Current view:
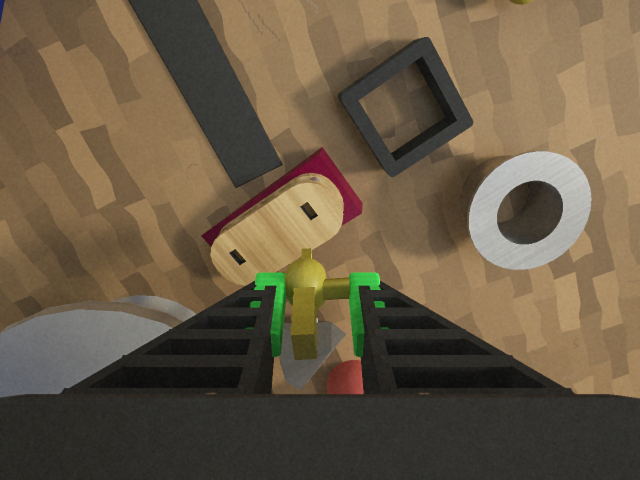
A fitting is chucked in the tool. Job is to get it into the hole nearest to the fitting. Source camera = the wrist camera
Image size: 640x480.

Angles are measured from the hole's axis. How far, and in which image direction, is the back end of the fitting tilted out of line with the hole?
5° to the right
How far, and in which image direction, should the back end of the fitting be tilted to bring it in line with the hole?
5° to the left
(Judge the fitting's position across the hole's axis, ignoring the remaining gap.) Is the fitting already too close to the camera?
No
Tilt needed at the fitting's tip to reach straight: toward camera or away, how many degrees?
Away, 4°
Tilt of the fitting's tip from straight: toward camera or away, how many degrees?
Toward, 4°
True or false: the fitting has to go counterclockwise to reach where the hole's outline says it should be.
True.
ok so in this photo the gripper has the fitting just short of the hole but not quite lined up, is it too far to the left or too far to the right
too far to the right
